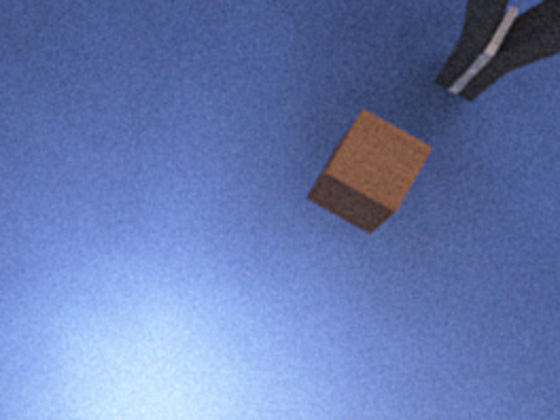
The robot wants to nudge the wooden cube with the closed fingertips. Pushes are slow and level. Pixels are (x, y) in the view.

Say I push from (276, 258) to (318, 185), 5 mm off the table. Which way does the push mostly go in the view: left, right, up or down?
up

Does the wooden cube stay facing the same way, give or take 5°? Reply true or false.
false
